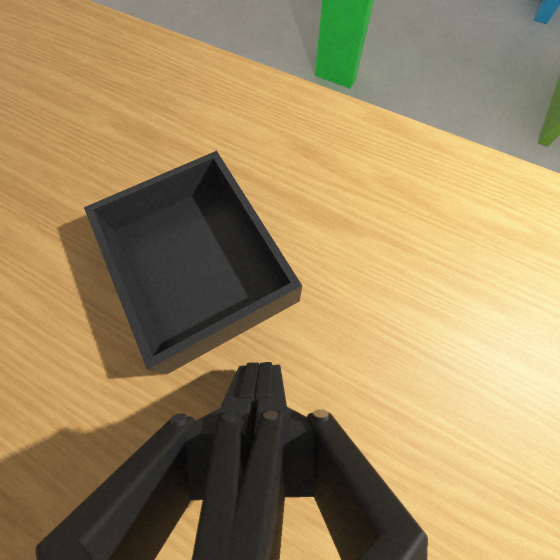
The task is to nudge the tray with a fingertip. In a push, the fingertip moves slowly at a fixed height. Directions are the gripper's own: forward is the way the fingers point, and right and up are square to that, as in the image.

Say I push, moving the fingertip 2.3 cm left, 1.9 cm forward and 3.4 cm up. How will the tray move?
It slides along with almost no turn.

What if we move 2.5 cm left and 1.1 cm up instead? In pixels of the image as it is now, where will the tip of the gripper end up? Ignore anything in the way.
[203, 365]

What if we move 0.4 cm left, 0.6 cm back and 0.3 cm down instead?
[250, 401]

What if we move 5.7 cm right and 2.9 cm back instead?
[414, 421]

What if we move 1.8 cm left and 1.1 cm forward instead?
[224, 377]

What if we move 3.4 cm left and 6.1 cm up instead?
[175, 254]
